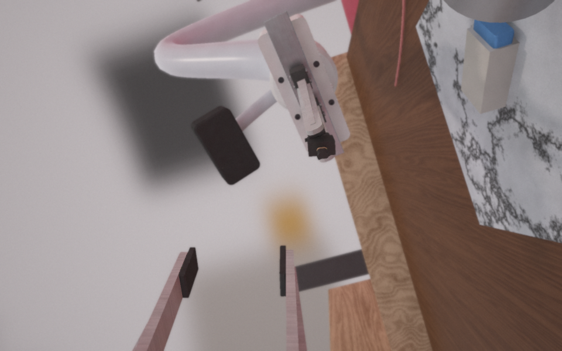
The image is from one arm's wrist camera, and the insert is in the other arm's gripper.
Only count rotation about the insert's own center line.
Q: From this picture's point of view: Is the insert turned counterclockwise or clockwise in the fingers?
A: clockwise
